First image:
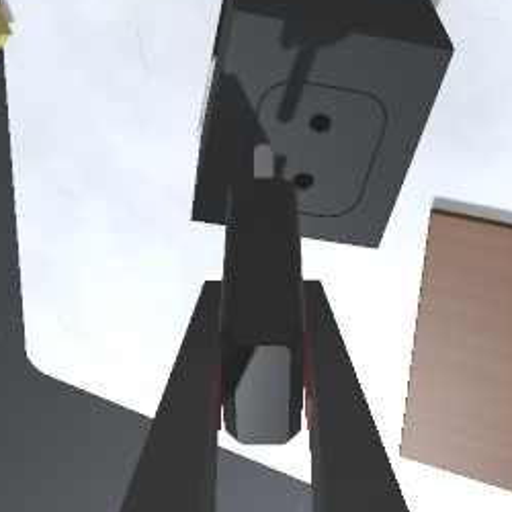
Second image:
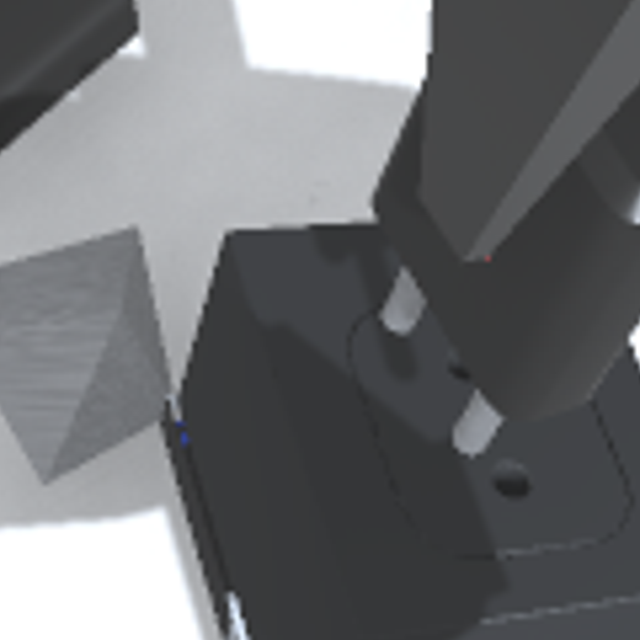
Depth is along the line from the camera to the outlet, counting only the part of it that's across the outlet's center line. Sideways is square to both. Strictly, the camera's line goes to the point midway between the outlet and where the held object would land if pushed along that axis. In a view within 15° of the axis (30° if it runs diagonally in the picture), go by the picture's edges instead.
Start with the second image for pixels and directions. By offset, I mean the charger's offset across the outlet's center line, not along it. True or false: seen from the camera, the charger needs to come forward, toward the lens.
False
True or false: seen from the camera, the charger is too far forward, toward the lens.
True
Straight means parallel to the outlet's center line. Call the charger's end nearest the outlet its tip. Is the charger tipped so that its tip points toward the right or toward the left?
Its tip points toward the left.
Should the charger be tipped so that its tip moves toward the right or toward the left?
Its tip should move toward the right.
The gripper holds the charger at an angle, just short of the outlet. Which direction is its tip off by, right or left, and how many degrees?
Left, 2 degrees
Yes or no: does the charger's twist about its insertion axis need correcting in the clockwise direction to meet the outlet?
Yes
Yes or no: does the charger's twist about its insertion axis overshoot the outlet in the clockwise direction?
No
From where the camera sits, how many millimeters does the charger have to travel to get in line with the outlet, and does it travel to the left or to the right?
8.9 mm, to the right
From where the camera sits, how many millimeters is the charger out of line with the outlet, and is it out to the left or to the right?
8.9 mm, to the left
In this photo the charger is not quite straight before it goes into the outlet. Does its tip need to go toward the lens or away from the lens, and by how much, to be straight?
Toward the lens, 3°
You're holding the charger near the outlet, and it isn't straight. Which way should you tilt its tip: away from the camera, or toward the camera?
toward
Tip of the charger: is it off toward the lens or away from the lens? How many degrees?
Away from the lens, 3°
